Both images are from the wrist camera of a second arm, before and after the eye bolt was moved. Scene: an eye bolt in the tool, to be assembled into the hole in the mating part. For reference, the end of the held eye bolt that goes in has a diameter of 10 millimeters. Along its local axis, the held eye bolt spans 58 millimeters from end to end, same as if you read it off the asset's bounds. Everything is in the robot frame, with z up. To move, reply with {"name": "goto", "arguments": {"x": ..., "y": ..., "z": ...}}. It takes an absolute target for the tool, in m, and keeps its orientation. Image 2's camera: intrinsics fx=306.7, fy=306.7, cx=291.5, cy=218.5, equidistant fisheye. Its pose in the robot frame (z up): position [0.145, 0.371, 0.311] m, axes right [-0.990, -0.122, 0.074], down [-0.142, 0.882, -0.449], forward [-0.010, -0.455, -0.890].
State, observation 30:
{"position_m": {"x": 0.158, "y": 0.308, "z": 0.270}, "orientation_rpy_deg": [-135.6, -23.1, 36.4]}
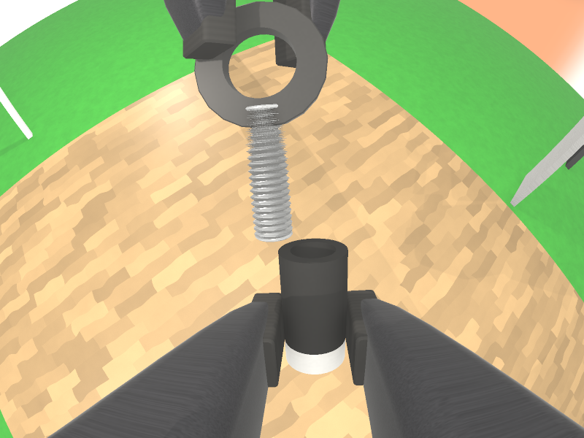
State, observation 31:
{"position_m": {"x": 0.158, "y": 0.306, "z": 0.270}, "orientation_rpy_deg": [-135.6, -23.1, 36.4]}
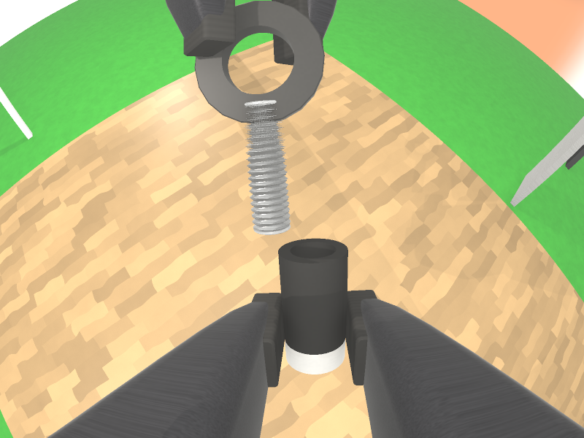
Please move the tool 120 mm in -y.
{"name": "goto", "arguments": {"x": 0.158, "y": 0.186, "z": 0.270}}
